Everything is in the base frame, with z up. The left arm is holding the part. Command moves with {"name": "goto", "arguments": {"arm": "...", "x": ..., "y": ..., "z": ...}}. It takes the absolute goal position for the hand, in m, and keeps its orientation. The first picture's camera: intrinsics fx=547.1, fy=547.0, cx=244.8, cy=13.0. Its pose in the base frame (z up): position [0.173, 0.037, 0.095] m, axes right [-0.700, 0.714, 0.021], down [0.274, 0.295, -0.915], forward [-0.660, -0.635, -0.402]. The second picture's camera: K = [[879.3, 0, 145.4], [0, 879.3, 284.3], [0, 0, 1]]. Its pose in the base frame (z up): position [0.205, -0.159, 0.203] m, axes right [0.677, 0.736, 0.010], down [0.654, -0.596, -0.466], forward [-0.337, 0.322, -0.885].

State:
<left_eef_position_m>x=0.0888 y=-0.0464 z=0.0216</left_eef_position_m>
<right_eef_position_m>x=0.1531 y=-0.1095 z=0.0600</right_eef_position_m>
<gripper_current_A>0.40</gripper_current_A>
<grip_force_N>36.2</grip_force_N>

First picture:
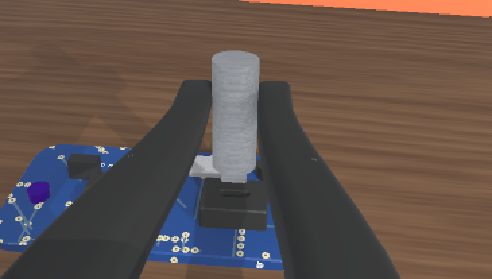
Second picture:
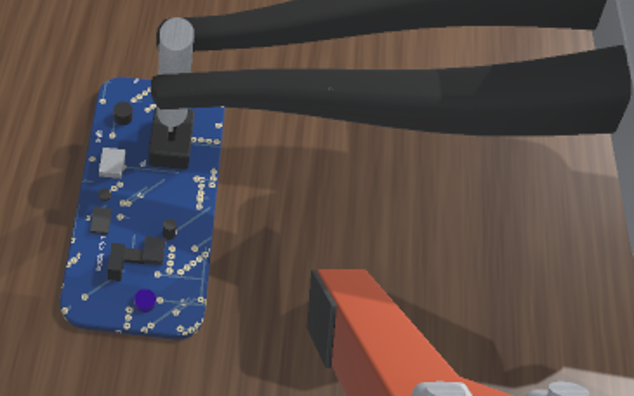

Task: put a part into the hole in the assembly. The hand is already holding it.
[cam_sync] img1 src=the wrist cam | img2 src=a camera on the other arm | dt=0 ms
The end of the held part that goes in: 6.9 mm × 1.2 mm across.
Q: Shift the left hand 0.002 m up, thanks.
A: {"name": "goto", "arguments": {"arm": "left", "x": 0.0888, "y": -0.0464, "z": 0.0236}}

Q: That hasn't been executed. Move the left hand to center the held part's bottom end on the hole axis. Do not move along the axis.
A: {"name": "goto", "arguments": {"arm": "left", "x": 0.0887, "y": -0.0460, "z": 0.0216}}
